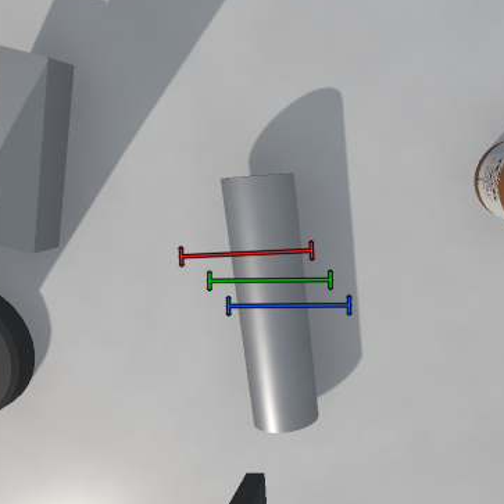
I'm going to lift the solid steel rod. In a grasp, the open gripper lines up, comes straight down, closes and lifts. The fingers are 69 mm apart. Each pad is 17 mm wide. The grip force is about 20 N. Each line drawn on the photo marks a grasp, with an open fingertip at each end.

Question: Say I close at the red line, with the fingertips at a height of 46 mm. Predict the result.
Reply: The fingers miss it, and close on air.
